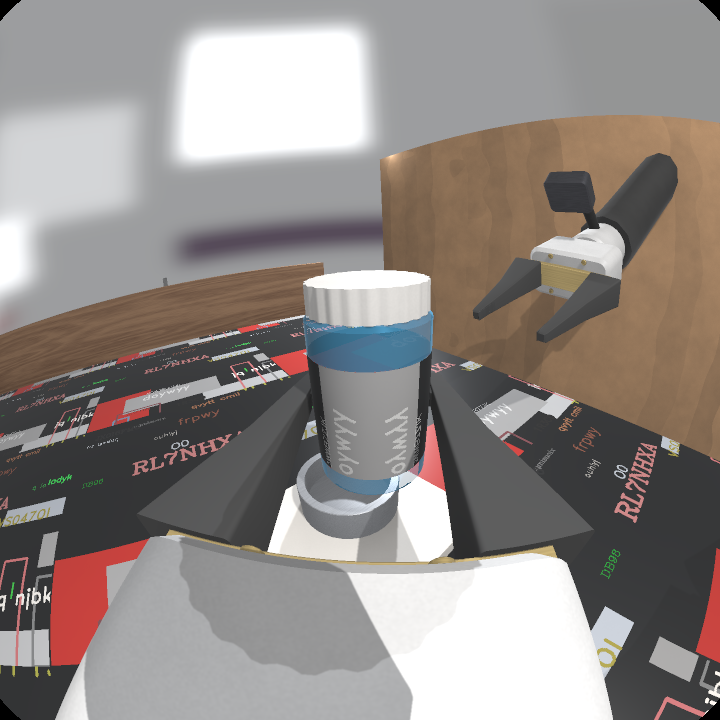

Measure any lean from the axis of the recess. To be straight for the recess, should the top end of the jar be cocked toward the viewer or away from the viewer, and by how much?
Away from the viewer, 2°

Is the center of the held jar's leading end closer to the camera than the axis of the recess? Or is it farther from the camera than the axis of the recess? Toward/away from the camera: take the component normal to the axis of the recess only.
Closer

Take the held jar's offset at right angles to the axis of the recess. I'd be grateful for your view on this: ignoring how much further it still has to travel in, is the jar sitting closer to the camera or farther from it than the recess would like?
closer

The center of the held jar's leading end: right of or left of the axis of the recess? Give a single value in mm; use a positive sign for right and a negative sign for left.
14.5

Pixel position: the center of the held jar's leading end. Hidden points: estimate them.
(372, 460)

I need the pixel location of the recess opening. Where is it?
(347, 476)

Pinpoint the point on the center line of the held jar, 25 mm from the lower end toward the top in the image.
(371, 419)

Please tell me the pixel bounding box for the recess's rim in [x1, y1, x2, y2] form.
[304, 450, 390, 508]

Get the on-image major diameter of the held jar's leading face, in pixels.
93

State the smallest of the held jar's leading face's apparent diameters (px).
61

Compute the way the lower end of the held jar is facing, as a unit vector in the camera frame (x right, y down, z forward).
[0.04, 0.92, 0.40]

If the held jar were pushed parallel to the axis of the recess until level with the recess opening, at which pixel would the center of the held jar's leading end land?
(373, 498)

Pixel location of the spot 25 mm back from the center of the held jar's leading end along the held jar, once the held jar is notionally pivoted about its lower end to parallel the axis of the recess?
(371, 418)
